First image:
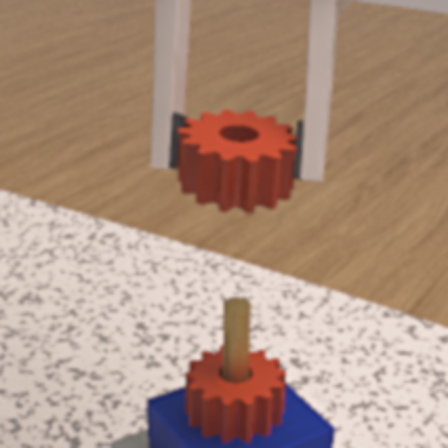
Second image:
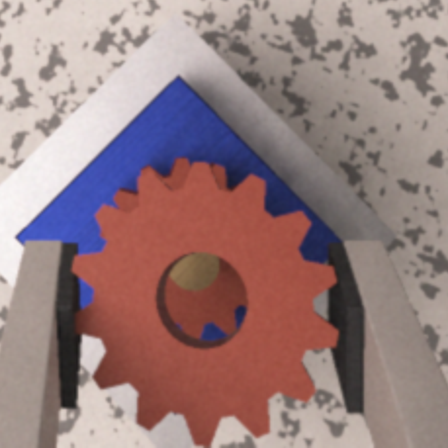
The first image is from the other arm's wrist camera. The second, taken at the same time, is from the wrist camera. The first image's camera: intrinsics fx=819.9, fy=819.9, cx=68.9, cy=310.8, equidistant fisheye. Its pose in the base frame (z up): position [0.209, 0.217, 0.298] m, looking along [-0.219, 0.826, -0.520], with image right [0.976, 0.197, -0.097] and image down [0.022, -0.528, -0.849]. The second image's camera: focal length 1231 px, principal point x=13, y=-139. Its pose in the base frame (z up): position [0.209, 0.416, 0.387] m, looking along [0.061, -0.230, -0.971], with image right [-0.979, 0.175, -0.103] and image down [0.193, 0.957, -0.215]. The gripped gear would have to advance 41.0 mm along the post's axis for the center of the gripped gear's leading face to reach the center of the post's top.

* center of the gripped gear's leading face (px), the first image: x=236, y=183
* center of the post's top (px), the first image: x=236, y=304
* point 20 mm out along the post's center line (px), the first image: x=237, y=247
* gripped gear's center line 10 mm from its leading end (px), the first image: x=238, y=153
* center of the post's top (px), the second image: x=193, y=263
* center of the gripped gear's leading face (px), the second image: x=206, y=295
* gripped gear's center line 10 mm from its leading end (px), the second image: x=203, y=298
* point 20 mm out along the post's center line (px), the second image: x=198, y=276
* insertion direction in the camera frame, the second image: [0.10, 0.21, 0.97]
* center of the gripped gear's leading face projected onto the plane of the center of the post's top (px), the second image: x=194, y=265
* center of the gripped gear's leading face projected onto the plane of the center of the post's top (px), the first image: x=236, y=303
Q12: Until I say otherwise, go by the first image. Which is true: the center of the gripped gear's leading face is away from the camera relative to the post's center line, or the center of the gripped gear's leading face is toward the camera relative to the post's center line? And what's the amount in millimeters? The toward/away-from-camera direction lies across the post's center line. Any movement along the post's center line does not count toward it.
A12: 0 mm
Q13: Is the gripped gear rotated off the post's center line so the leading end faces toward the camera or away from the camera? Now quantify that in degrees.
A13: away, 6°
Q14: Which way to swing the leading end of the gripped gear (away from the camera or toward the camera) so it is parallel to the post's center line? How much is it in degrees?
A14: toward, 6°
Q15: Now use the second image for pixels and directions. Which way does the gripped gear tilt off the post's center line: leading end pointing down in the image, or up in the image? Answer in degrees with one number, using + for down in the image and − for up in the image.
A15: 5
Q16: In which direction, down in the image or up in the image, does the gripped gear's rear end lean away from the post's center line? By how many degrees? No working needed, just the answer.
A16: up, 5°
